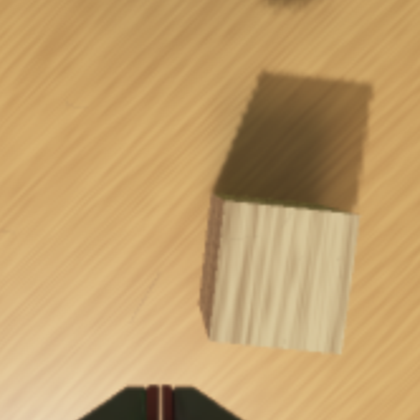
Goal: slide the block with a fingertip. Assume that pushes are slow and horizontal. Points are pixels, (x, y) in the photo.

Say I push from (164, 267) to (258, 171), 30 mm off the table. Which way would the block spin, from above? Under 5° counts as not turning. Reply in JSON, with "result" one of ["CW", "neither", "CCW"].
{"result": "CW"}
